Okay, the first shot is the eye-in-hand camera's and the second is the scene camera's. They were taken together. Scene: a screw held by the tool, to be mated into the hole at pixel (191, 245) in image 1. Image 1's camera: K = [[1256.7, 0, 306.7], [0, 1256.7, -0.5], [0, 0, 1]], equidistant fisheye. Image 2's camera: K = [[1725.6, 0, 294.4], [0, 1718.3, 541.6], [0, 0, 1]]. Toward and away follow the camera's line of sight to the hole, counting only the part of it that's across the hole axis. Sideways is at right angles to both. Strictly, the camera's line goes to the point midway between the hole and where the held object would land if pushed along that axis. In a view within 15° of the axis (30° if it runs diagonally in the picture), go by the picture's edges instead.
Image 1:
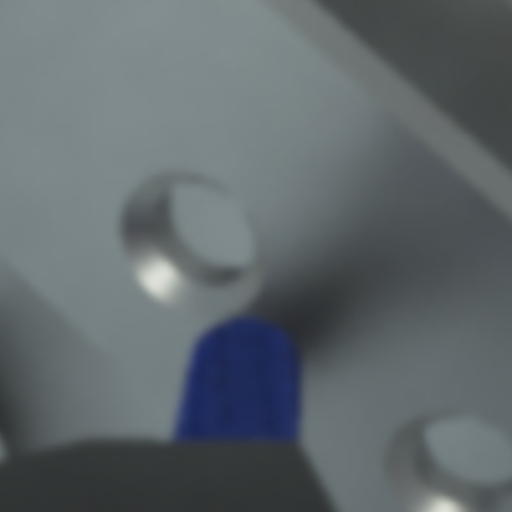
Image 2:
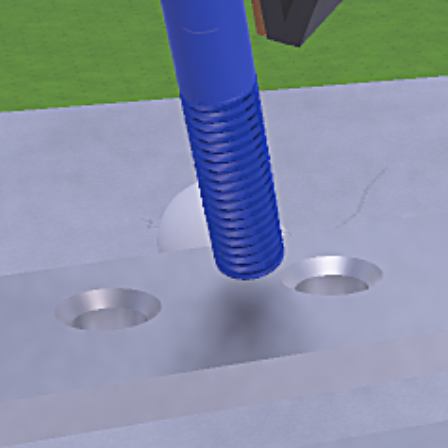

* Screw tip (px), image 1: [246, 365]
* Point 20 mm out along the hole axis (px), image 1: [74, 361]
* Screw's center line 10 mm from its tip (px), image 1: [238, 420]
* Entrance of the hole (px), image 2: [331, 275]
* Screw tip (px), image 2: [249, 257]
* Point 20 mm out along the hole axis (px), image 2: [329, 133]
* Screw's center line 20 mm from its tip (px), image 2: [228, 142]
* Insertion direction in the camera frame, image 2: [0.02, 0.86, 0.51]
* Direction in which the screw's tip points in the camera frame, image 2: [0.12, 0.61, 0.79]
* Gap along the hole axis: 2.9 mm
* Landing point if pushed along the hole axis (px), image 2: [250, 276]
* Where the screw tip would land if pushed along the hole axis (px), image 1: [259, 348]
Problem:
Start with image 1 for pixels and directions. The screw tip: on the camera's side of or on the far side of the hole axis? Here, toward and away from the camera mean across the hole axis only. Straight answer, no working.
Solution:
Far side
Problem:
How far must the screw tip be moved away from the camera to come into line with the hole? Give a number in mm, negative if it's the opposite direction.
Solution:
-3.8
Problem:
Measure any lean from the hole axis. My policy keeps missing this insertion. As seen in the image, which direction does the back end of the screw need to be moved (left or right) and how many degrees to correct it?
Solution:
Left, 12 degrees
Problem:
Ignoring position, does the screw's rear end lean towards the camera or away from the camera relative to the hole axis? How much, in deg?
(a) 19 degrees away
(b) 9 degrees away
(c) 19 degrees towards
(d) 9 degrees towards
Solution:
c
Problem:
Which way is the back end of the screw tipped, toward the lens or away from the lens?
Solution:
Toward the lens
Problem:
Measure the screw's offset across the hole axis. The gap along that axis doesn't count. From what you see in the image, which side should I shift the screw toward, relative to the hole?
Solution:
The left
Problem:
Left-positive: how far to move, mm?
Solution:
10.5 mm
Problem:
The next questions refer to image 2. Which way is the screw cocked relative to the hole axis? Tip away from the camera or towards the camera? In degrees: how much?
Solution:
21 degrees away
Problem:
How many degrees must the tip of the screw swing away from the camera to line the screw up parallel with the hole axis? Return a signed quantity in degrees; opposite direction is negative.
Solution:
-21
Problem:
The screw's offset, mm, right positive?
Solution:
-11.1 mm
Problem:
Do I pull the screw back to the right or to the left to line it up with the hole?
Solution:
right
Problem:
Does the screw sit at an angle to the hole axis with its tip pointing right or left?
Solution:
Right
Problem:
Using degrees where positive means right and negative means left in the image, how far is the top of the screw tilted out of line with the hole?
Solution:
-6°
